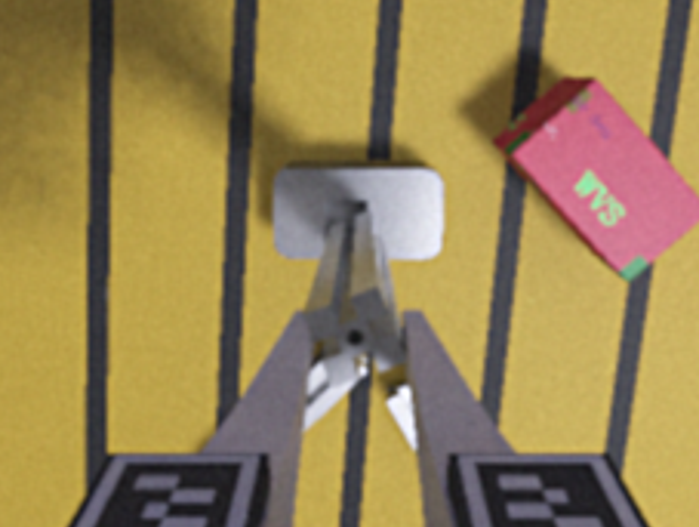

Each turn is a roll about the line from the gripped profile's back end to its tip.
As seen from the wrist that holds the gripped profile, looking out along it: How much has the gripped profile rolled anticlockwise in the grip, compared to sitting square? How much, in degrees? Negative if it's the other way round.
21
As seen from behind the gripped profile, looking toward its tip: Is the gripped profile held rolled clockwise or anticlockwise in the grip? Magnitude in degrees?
21° anticlockwise
